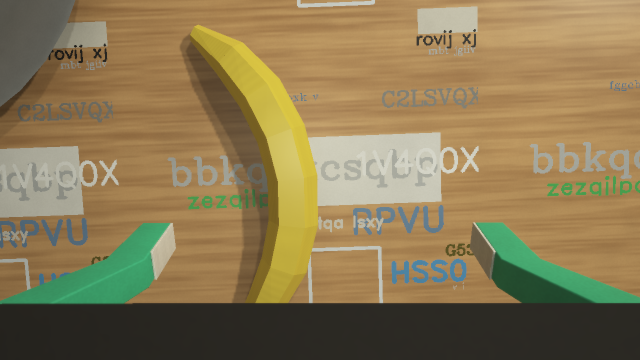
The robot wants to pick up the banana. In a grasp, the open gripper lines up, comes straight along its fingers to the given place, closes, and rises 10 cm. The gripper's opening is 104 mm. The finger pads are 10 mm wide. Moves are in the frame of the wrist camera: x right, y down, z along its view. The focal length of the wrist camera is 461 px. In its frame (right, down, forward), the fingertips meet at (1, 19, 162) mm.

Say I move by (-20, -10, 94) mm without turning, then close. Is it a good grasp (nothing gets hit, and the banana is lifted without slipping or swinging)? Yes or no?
Yes
